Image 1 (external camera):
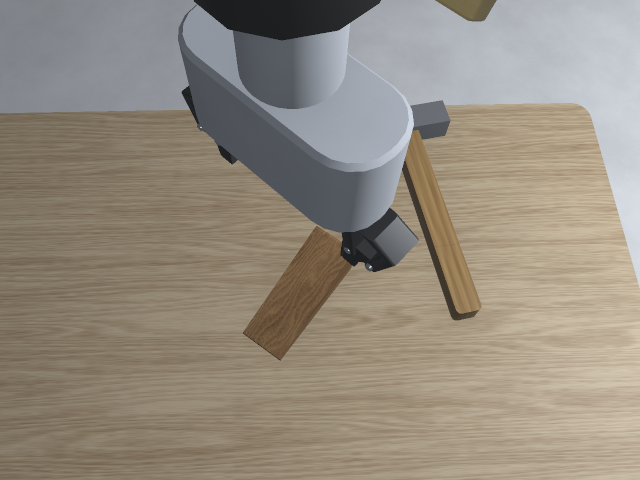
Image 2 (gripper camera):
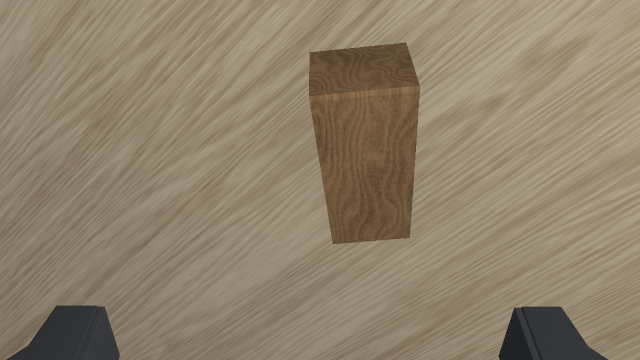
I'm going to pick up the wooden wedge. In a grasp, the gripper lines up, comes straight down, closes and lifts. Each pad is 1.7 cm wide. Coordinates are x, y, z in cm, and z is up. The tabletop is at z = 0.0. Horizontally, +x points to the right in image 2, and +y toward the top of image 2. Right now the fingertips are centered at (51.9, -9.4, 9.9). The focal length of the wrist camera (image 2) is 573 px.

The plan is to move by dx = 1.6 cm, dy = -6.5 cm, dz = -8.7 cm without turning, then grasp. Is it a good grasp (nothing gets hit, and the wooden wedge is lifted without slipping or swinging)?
No.
